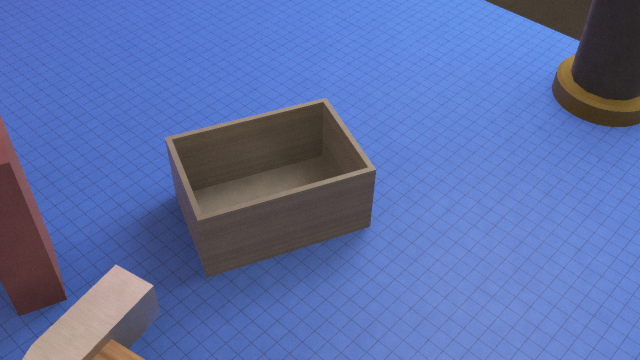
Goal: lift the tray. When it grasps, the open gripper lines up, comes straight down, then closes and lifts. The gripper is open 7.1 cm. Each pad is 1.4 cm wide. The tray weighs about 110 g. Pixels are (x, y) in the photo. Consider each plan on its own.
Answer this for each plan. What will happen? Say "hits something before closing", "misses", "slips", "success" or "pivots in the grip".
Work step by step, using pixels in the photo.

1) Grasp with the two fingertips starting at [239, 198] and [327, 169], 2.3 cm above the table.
Way in: a finger hits the tray at [347, 136].
Answer: hits something before closing

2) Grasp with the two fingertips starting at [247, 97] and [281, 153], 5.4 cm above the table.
Way in: clear.
The fingers overlap it by 0.5 cm from their tips.
Width at the pads: 0.3 cm
Once gripped, the pads press on it head-on.
Weight: about 110 g
Center of mass: [270, 189], 4.2 cm horizontally from the middle of where it's gripped
The pads can hold that.
Answer: success

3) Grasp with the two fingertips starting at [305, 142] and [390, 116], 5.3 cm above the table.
Way in: clear.
The fingers overlap it by 0.5 cm from their tips.
Width at the pads: 0.4 cm
Once gripped, the pads press on it head-on.
Weight: about 110 g
Center of mass: [270, 189], 6.1 cm horizontally from the middle of where it's gripped
The pads can hold that.
Answer: success

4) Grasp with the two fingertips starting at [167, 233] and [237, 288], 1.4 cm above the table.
Way in: clear.
The fingers overlap it by 4.5 cm from their tips.
They meet a corner or a slope.
That's too steep for friction to hold.
Answer: slips

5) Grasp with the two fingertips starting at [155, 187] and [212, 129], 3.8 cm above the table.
Way in: clear.
The fingers overlap it by 2.0 cm from their tips.
They meet a corner or a slope.
That's too steep for friction to hold.
Answer: slips
